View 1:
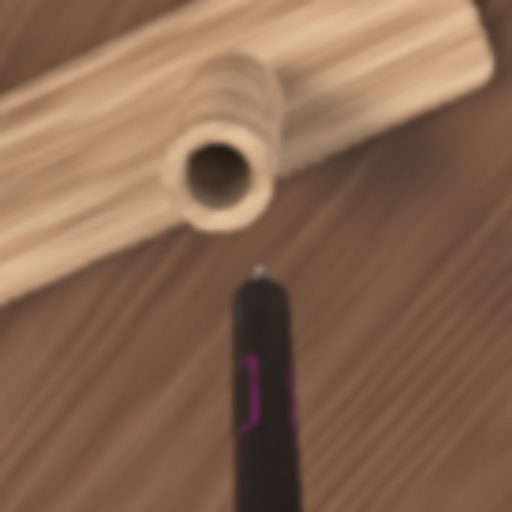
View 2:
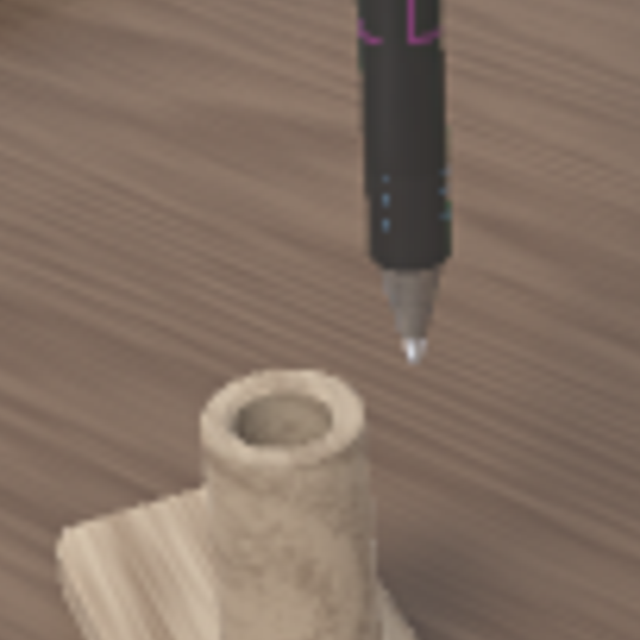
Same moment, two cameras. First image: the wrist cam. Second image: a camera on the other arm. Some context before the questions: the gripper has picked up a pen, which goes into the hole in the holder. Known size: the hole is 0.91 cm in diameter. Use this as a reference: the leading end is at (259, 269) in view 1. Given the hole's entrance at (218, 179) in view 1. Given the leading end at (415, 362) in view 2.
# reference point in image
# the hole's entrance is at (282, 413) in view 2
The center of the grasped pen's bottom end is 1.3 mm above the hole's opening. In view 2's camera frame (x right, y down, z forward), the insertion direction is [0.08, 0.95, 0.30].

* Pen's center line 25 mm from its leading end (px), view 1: (262, 353)
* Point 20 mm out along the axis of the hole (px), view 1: (205, 236)
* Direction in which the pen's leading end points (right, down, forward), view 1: [-0.02, -0.61, 0.80]
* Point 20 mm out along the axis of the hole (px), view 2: (264, 217)
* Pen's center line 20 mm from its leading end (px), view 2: (406, 160)
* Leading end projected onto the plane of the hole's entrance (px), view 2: (416, 375)
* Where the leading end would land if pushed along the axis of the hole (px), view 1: (260, 265)
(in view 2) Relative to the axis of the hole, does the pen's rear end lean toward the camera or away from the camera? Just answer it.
Away
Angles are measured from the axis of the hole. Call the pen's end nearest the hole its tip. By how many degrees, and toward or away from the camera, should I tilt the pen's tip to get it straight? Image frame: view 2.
4 degrees, away from the camera.
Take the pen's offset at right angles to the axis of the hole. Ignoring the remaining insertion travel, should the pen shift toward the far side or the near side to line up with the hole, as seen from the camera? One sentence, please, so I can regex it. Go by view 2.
It should shift toward the near side.
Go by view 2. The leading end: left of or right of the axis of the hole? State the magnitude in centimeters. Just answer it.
Right, 1.23 cm
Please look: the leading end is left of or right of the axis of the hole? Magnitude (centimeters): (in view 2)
Right, 1.23 cm
